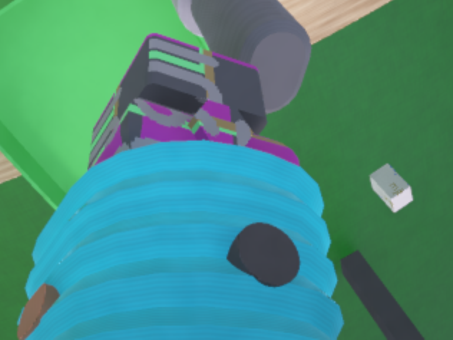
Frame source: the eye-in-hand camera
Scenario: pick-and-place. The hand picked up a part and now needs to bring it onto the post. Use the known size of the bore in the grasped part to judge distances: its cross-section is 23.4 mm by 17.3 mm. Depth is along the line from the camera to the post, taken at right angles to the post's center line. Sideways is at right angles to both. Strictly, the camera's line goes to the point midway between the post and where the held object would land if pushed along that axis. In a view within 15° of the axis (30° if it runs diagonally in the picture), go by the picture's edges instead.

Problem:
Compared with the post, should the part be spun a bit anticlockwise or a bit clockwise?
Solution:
anticlockwise

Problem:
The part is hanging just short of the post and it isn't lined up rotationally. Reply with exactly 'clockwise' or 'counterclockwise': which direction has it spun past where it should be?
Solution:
clockwise

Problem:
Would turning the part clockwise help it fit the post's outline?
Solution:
No.

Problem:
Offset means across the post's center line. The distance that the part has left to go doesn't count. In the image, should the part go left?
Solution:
No

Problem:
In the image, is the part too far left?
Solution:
Yes

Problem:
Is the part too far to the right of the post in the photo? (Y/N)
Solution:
N

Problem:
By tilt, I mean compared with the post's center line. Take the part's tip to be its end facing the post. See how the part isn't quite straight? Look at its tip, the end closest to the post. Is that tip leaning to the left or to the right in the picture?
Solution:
Right

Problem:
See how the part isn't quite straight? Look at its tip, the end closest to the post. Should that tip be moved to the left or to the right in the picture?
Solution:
Left

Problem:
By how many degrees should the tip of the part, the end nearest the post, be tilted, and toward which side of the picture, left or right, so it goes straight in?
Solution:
13° to the left

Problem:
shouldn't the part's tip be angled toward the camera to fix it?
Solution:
no

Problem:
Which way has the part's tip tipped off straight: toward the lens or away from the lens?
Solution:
Toward the lens, by 11°.

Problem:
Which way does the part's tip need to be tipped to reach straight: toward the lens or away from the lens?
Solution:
Away from the lens, by 11°.
